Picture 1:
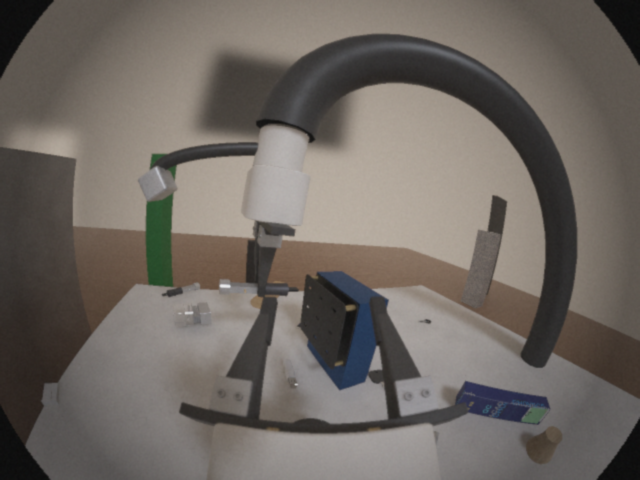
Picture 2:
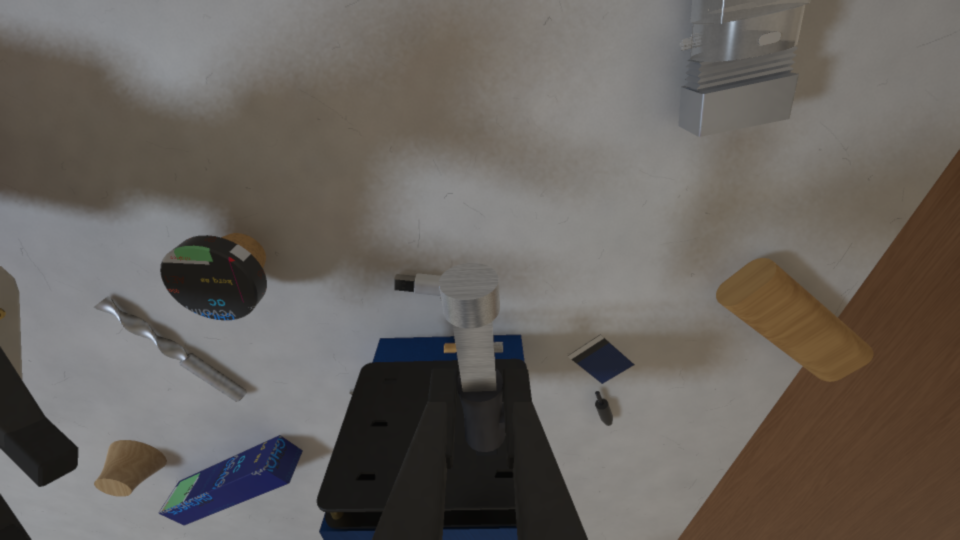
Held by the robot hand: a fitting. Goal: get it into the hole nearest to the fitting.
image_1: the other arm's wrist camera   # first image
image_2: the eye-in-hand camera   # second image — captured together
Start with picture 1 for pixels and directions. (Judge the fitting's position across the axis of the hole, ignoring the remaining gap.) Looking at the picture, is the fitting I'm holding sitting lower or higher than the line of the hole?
lower

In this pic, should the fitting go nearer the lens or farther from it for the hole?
Farther

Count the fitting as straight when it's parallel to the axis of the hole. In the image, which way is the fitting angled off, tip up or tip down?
Tip down

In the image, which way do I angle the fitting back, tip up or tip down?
Tip up

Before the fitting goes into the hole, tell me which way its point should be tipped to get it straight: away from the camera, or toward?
Toward

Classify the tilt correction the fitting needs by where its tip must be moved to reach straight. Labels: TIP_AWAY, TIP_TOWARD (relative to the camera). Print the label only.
TIP_TOWARD

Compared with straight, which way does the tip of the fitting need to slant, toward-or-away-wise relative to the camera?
Toward the camera
